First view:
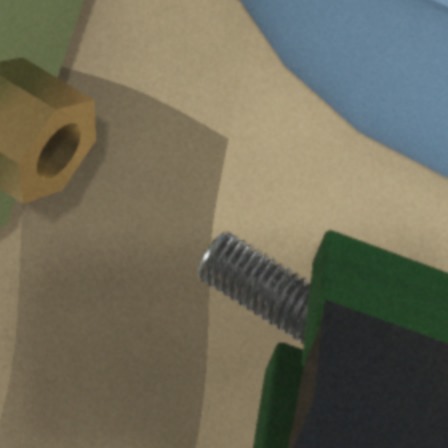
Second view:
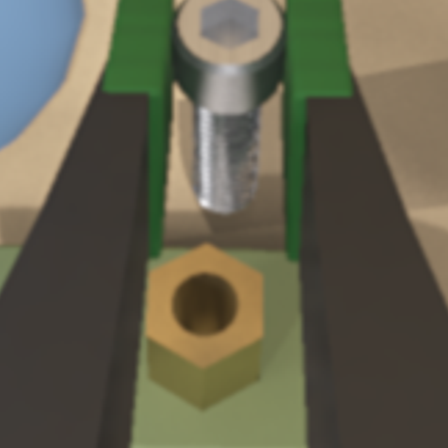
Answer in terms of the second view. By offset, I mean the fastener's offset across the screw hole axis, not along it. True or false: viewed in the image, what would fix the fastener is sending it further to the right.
False

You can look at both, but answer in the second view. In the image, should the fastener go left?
Yes

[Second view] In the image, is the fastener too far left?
No

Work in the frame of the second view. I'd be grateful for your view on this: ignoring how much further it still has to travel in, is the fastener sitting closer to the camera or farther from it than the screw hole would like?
farther

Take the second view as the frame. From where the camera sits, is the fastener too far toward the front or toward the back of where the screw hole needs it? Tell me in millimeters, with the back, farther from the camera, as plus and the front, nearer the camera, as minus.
+2.2 mm
